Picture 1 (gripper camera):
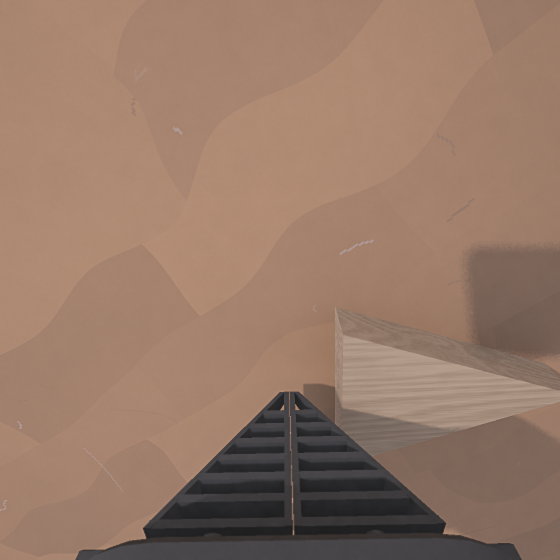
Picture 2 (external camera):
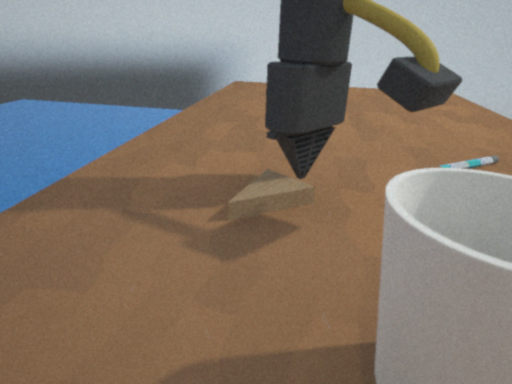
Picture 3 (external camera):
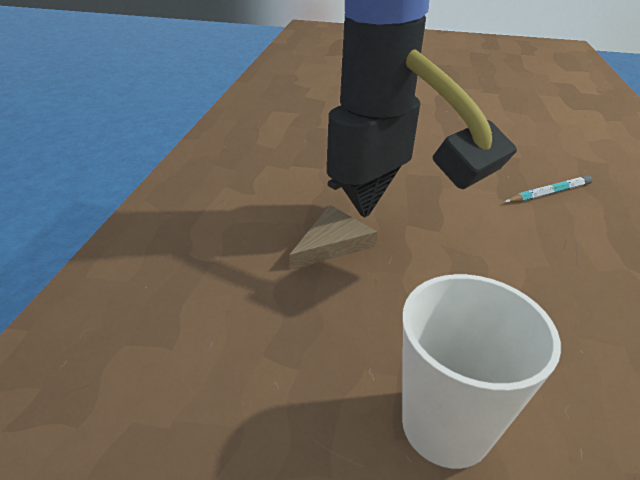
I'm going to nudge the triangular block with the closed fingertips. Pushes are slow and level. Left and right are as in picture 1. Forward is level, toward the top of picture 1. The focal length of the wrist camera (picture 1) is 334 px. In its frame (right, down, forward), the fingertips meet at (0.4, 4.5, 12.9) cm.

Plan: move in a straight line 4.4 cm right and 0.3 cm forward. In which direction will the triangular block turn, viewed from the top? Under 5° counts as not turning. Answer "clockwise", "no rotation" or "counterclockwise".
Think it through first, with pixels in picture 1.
The push goes from (289, 397) to (405, 391).
In picture 1, it goes mostly right.
The center of mass is at (411, 385). Projected to the push's height, it's at (414, 391).
The push's line passes through the center of mass.
Pushing right, through the center of mass, slides it with almost no turn.
Answer: no rotation

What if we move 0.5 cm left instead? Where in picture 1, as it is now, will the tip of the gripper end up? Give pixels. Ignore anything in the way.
(277, 397)
